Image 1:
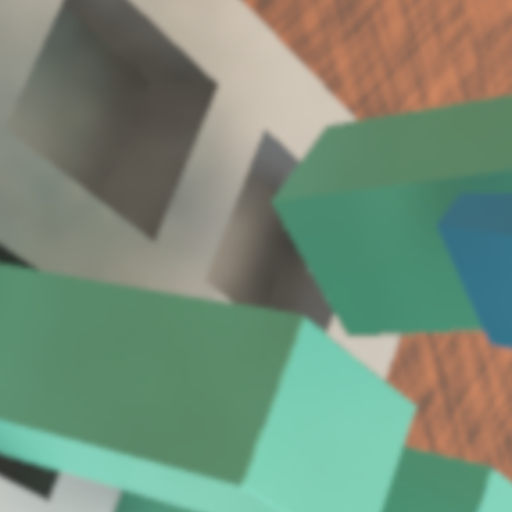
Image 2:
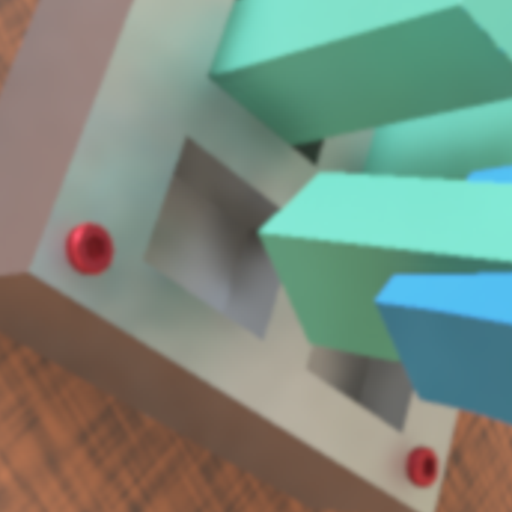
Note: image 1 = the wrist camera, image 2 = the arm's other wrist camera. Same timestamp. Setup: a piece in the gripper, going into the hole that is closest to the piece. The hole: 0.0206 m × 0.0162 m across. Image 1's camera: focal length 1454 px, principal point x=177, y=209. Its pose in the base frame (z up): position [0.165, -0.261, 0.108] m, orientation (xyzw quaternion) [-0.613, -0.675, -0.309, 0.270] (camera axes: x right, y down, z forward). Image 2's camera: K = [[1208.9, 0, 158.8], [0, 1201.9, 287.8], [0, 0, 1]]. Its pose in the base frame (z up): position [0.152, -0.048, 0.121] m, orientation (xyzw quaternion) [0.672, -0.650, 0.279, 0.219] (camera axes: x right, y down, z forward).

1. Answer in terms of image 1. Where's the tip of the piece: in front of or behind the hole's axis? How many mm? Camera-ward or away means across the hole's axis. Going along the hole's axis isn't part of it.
In front, 5.3 mm
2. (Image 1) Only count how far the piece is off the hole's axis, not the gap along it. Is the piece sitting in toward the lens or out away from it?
in
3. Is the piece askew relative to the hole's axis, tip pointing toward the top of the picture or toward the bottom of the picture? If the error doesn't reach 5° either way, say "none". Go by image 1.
Down
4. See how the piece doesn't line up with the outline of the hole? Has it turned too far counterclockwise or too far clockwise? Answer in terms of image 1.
clockwise
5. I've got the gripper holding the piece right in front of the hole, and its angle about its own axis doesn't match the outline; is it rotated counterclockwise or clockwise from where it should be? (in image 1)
It's rotated 25° clockwise from where it should be.
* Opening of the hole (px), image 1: x=291, y=250
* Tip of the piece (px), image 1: x=335, y=231
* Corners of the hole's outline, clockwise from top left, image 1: x=265, y=127, x=366, y=224, x=315, y=365, x=204, y=280
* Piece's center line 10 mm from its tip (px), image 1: x=428, y=221
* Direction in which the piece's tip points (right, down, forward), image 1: [-0.74, 0.10, 0.66]
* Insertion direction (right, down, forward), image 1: [-0.74, -0.09, 0.66]
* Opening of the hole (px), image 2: x=225, y=240
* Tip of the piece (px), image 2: x=313, y=258
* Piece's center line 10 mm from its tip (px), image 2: x=383, y=267
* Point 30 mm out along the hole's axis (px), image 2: x=441, y=210
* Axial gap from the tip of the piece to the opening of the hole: 8.8 mm
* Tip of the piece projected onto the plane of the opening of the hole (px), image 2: x=257, y=265
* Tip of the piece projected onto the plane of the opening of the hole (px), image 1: x=261, y=222
